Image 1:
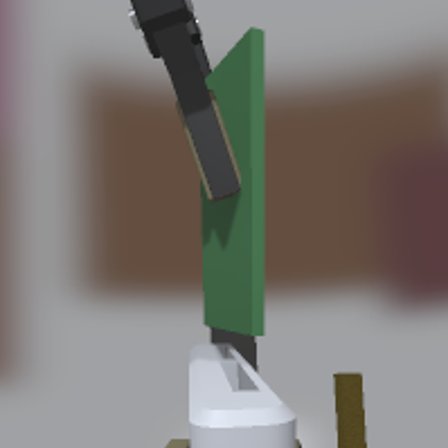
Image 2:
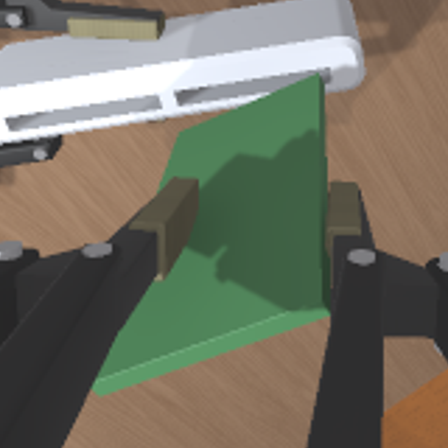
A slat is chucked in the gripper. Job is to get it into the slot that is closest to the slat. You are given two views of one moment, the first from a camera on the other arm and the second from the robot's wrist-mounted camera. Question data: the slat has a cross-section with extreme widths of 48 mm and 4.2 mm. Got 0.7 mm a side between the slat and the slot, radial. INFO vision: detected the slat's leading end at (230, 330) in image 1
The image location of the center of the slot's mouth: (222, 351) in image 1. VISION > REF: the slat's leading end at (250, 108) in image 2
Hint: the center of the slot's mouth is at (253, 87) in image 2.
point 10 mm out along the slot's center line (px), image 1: (221, 323)
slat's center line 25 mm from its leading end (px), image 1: (229, 258)
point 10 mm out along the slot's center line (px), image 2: (251, 102)
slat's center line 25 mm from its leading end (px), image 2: (241, 154)
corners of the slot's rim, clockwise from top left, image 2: (173, 91), (329, 67), (332, 82), (178, 106)
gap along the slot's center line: 8 mm
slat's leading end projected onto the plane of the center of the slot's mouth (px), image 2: (252, 96)
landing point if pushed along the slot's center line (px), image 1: (231, 351)
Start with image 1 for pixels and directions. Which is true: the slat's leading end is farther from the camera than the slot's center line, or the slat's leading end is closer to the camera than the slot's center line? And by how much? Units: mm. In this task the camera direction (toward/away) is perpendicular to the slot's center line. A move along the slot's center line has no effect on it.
1 mm closer
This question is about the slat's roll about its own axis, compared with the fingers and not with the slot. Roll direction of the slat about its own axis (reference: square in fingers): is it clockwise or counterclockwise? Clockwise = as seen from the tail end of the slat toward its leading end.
counterclockwise
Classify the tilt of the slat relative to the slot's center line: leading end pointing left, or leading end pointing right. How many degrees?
1 degree left
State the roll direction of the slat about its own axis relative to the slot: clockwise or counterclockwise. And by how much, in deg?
17 degrees counterclockwise
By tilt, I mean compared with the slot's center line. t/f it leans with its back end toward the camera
true
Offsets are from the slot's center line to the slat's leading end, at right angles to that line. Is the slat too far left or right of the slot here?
right
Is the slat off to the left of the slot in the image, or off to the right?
It's off to the right.
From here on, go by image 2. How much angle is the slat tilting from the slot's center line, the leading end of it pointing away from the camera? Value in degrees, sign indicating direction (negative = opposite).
-1
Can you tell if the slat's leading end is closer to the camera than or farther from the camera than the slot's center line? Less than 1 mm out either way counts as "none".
farther
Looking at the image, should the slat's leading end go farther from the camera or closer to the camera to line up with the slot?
closer
